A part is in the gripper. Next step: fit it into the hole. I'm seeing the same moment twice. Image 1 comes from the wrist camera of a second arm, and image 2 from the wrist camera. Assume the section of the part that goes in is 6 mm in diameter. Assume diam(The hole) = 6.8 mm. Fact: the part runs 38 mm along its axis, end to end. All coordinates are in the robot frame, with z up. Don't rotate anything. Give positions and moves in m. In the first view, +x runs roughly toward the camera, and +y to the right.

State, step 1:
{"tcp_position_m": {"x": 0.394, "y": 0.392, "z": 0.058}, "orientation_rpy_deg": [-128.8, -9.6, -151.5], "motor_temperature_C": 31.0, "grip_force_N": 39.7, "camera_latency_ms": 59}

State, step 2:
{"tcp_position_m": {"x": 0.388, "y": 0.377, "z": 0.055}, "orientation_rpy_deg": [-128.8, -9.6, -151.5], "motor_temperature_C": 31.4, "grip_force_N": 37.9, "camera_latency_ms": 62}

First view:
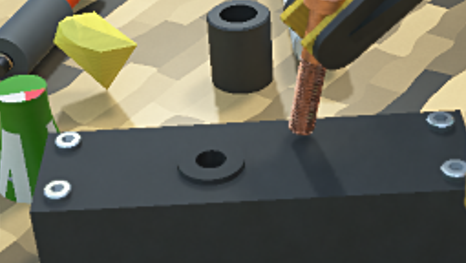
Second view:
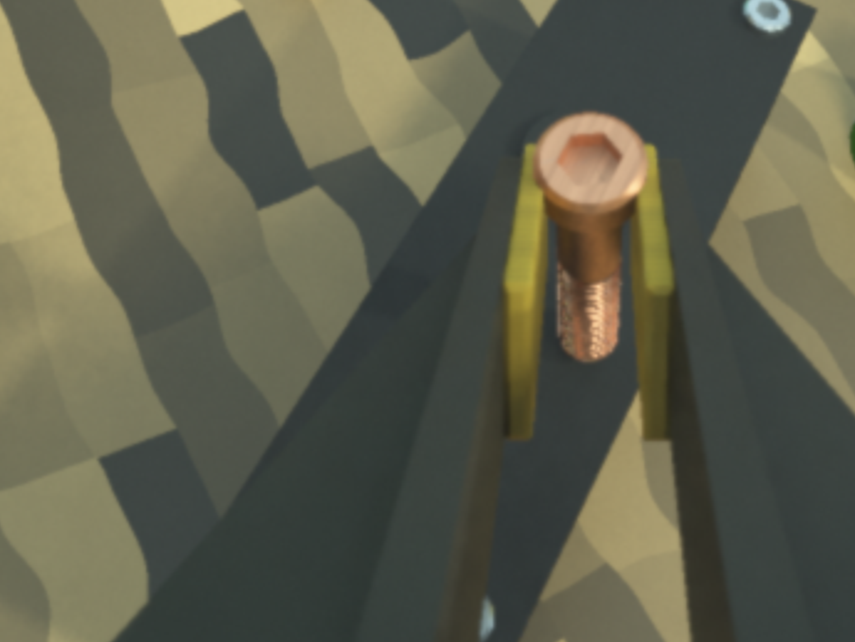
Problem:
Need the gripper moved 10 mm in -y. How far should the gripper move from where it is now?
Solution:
{"x": 0.000, "y": -0.010, "z": 0.000}
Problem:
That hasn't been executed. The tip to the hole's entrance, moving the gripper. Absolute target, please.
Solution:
{"x": 0.399, "y": 0.358, "z": 0.054}
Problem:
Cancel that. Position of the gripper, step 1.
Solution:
{"x": 0.394, "y": 0.392, "z": 0.058}
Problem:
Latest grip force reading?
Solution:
37.9 N
